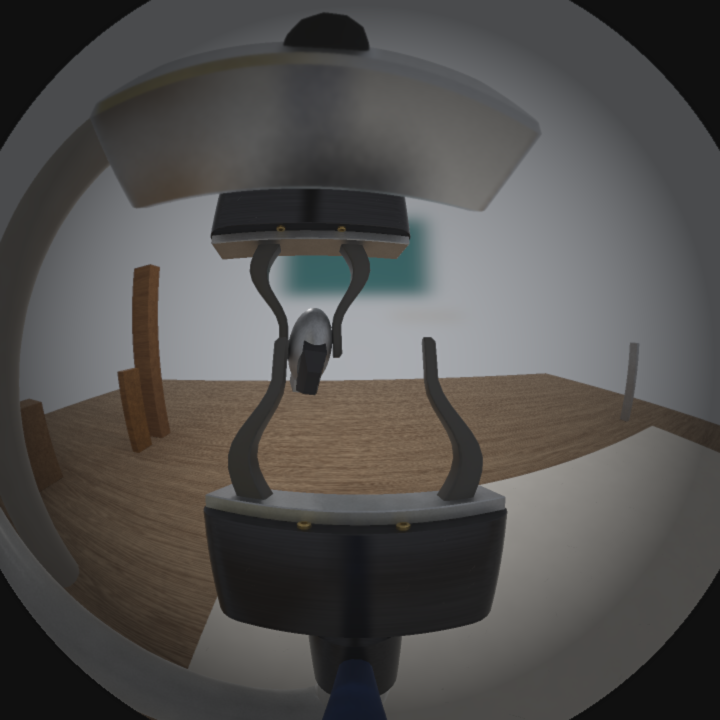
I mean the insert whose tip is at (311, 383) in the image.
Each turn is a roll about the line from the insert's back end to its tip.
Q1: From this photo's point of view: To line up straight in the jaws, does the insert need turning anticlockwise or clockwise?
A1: anticlockwise
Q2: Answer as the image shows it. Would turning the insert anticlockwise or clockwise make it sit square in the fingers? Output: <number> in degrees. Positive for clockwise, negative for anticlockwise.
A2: -12
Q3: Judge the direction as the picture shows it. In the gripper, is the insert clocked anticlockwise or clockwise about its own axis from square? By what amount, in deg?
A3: clockwise, 12 deg
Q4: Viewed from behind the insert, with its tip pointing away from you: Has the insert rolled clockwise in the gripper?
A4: no
